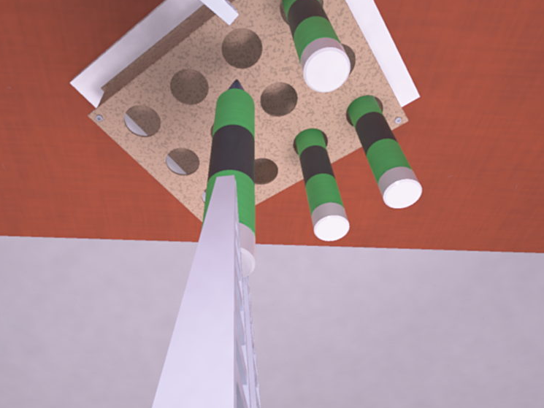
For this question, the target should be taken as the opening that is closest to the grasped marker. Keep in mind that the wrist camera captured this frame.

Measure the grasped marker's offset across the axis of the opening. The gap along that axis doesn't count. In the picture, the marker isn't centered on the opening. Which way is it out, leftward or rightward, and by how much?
Leftward, 3.6 mm
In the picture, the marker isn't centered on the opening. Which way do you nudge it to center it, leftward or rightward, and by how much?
Rightward, 3.6 mm
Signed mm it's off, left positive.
3.6 mm
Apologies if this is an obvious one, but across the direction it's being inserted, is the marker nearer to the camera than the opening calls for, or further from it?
further
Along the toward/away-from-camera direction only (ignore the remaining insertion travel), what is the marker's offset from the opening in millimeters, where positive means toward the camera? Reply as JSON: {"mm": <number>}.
{"mm": -3.0}
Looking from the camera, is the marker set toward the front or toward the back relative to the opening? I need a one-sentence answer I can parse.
It is set toward the back.
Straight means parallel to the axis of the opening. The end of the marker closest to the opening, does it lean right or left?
It leans right.
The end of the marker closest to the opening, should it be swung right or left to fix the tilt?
It should be swung left.
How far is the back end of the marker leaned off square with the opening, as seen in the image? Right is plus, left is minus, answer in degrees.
-2°
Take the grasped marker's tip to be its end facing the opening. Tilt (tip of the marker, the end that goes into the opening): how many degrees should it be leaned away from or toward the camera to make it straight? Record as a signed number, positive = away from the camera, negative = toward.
3°
